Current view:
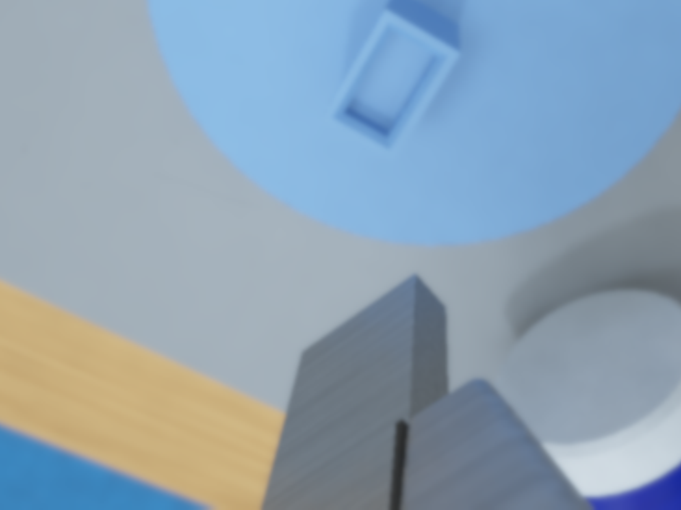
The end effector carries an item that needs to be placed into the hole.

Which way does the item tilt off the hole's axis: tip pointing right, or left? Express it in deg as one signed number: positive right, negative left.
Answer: -2
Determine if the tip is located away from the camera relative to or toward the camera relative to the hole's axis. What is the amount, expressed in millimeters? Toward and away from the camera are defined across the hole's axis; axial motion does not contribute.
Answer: away, 2.1 mm
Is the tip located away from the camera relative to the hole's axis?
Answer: yes
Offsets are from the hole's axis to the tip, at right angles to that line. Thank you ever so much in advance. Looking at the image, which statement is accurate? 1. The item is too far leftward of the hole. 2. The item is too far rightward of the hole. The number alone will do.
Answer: 2
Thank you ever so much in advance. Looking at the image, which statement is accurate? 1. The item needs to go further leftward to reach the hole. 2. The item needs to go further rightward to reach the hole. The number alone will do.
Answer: 1
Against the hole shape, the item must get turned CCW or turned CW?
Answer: CCW
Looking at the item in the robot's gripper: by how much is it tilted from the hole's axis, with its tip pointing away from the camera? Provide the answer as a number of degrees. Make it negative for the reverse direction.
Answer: -2
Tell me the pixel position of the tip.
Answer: (373, 327)
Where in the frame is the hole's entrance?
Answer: (389, 87)
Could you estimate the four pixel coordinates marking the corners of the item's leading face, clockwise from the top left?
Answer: (302, 349), (415, 270), (446, 305), (334, 381)
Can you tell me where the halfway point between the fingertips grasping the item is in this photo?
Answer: (335, 495)
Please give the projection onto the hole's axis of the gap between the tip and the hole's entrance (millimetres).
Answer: 86.3 mm
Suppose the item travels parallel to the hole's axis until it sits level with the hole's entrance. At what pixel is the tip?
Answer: (412, 101)
